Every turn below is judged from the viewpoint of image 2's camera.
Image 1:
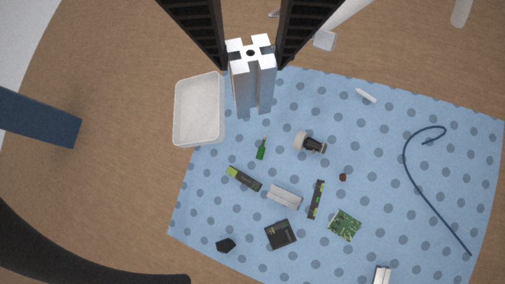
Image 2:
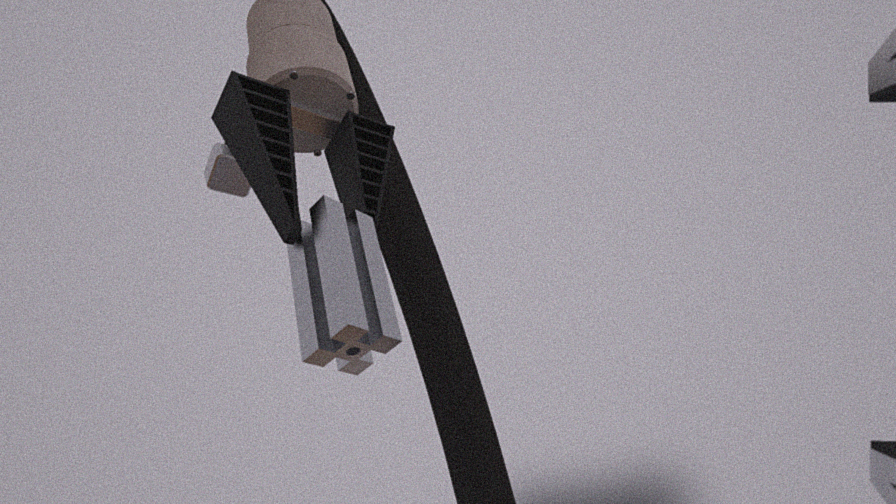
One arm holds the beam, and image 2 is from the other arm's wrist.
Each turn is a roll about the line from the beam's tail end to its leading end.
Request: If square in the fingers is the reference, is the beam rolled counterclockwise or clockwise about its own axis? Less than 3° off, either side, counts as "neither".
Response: Clockwise
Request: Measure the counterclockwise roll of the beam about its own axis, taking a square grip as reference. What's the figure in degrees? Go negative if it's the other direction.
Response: -13
